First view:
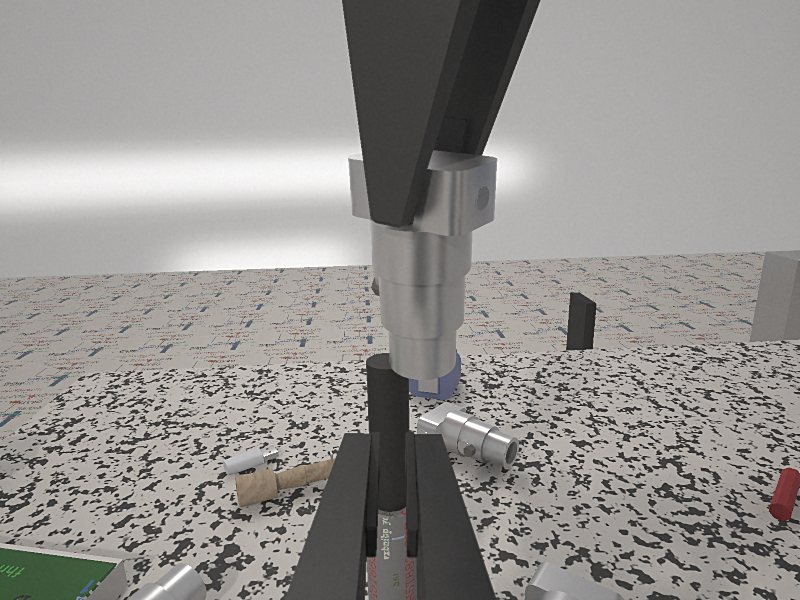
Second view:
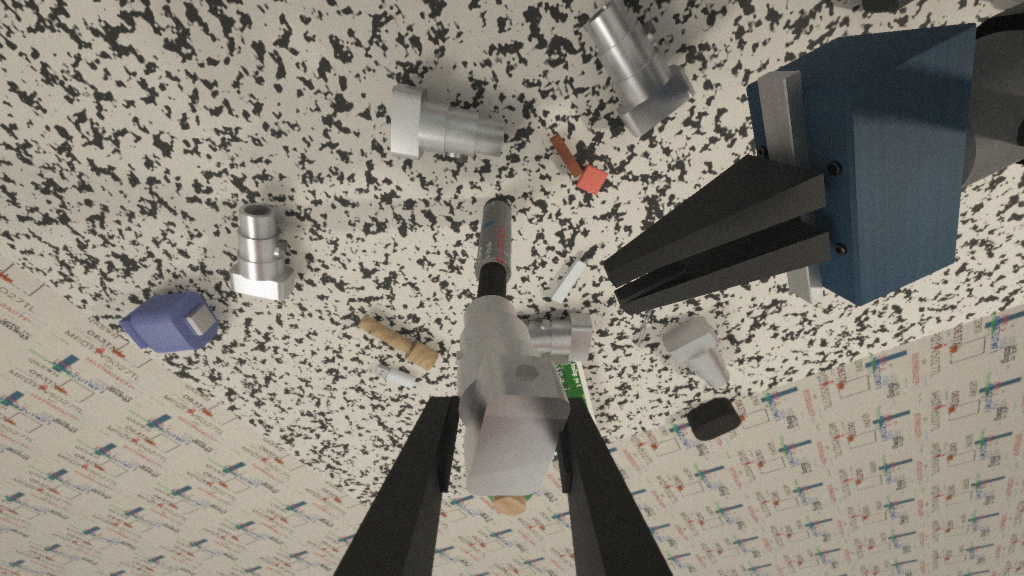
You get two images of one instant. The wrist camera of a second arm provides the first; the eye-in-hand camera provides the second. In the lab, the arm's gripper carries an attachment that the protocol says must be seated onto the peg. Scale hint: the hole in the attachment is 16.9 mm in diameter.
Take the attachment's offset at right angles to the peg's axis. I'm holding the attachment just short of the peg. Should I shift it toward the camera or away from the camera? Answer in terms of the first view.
I should shift it away from the camera.
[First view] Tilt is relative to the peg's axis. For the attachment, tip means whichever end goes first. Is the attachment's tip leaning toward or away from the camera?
It's leaning away from the camera.
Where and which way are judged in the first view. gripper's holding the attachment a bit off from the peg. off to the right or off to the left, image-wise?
to the right
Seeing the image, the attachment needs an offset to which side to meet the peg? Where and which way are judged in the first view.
The left
